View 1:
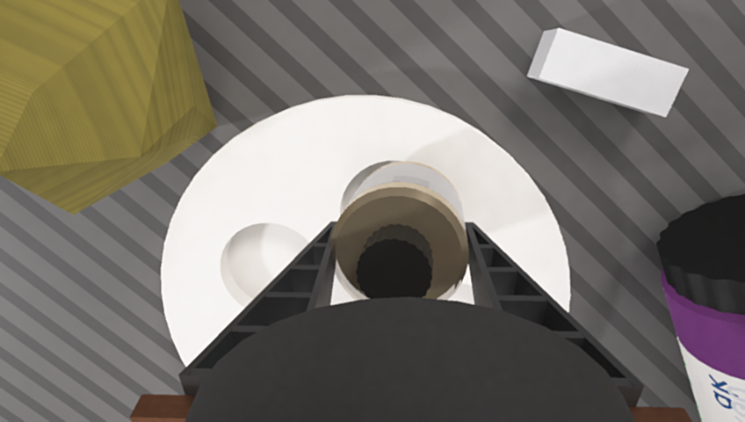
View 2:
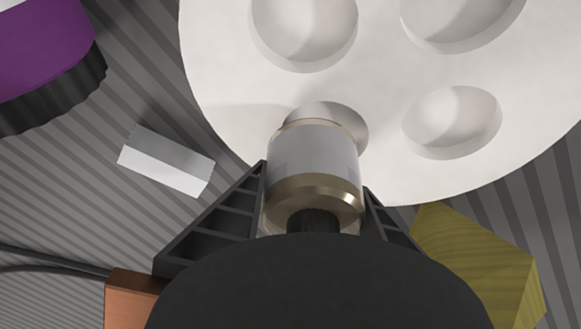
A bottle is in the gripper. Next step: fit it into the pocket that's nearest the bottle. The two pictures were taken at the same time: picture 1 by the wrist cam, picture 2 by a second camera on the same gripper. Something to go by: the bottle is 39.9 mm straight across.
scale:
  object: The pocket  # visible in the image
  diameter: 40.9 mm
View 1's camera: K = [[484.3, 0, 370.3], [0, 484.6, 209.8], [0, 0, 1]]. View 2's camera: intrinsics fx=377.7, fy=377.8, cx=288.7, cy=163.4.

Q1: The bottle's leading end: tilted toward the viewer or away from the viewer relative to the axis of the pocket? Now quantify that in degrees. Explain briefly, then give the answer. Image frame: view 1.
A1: If it were straight, the bottle would be seen about 18° from end-on
It's seen about 18° from end-on
Its back end leans 18 - 18 = 0°
Final answer: 0 deg
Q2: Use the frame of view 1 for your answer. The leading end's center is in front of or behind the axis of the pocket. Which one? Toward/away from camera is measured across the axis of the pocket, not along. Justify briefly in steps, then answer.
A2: View 1: leading end at (406, 214), pocket at (393, 213)
View 2: leading end at (311, 149), pocket at (324, 137)
Let g be the gap along the axis, d the offset away from view 1's camera, and s the offset to the right in view 1
s ≈ 4.9 mm
In view 1 it looks 0.3 mm out along the axis: 0.3 g + 0.95 d - 0.04 s = 0.3
In view 2 it looks 5.6 mm out along the axis: 0.65 g - 0.74 d - 0.18 s = 5.6
Solving: g = 7.8 mm, d = -1.9 mm
Final answer: In front
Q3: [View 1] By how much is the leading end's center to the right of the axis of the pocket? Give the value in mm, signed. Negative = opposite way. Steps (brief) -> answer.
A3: Leading end at (406, 214), pocket at (393, 213)
Gap along the axis ≈ 7.7 mm
Pushed straight in, it lands at (406, 208)
Its miss has a component of 13.1 px to the right
Scale that way ≈ 2.65 px/mm
Offset = 13.1 / 2.65 = 4.9 mm
Final answer: 4.9
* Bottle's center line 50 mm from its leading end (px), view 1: (394, 270)
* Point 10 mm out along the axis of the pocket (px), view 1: (393, 221)
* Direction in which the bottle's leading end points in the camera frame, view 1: [0.14, -0.29, 0.95]
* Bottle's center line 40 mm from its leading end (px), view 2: (312, 222)
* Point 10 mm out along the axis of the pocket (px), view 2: (323, 152)
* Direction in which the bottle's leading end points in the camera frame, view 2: [0.03, -0.72, 0.69]
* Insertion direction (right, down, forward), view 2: [0.11, -0.70, 0.71]
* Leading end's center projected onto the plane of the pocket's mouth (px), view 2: (312, 138)
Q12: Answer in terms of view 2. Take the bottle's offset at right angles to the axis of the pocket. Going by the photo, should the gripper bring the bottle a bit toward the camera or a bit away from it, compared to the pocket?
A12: A bit toward the camera, 0.8 mm.
